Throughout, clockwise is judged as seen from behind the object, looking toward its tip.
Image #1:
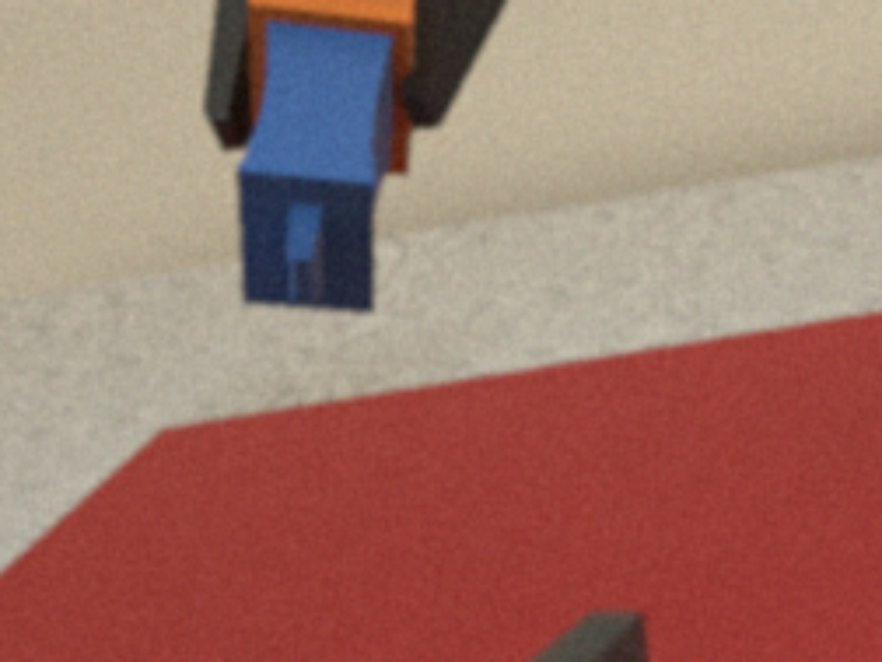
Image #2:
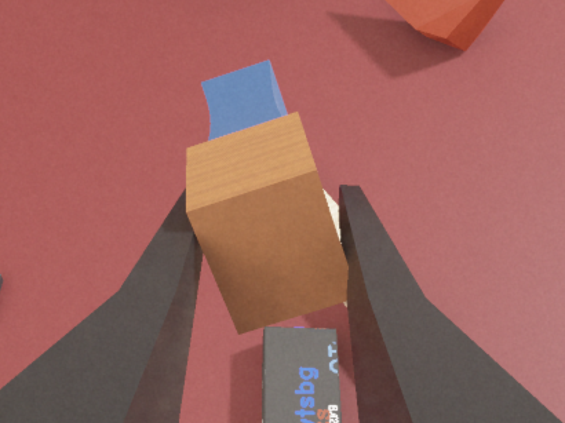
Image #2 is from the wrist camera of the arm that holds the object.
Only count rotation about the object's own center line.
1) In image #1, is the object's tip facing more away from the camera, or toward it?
Toward
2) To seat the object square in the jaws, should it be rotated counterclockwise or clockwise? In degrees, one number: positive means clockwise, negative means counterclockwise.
19
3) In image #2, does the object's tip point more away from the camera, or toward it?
Away
